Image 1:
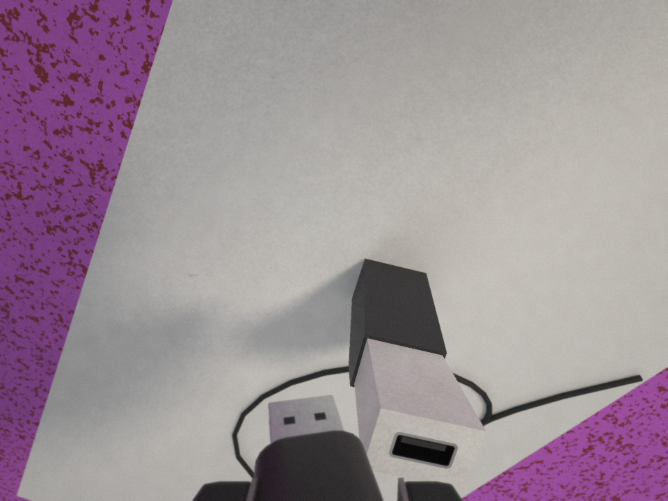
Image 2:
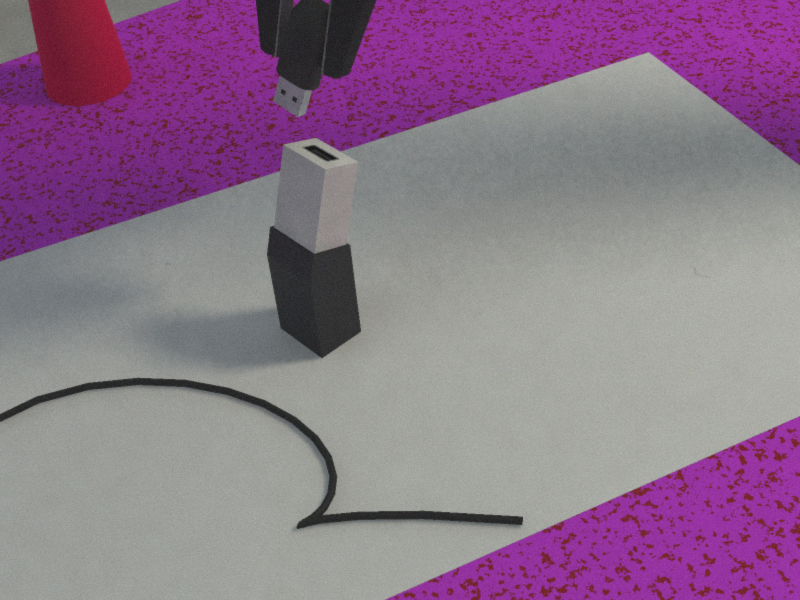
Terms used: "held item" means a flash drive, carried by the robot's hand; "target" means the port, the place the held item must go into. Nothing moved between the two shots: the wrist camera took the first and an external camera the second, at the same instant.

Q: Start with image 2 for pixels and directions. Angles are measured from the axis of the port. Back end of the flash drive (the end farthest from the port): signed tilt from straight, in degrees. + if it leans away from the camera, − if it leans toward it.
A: -8.5°
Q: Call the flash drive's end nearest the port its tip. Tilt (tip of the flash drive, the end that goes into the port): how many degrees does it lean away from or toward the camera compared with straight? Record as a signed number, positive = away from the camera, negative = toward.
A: 8.5°
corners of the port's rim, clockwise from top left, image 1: x=397, y=434, x=455, y=446, x=448, y=466, x=391, y=454
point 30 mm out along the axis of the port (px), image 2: x=331, y=69
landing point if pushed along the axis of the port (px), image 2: x=287, y=121
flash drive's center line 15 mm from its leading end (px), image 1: x=313, y=473
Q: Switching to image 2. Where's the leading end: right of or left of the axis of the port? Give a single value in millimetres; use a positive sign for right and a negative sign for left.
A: -13
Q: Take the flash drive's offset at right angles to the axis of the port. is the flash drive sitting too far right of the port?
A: no
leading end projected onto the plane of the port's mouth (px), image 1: x=303, y=391
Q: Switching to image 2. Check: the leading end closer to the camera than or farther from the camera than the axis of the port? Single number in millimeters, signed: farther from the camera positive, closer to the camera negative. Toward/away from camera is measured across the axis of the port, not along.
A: 25
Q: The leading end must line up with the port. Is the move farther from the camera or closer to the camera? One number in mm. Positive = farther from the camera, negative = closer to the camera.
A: -25
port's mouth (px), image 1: x=423, y=450
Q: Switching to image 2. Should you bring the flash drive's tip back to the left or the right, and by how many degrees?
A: The right, 8.2°
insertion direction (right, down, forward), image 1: [0.00, -0.22, 0.98]
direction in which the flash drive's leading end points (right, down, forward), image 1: [-0.20, -0.25, 0.95]
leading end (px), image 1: x=301, y=408
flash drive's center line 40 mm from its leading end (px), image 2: x=317, y=7
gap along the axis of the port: 5 mm
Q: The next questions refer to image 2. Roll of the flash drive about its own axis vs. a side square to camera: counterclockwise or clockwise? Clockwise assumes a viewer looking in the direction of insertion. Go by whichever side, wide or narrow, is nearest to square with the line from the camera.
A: clockwise
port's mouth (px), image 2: x=320, y=153
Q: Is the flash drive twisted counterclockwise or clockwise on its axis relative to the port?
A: counterclockwise
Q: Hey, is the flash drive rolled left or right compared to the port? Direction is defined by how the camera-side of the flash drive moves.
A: right
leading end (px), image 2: x=289, y=107
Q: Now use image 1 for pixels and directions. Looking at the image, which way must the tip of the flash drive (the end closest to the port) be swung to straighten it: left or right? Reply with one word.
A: right
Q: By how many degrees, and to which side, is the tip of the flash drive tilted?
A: 11.2° to the left
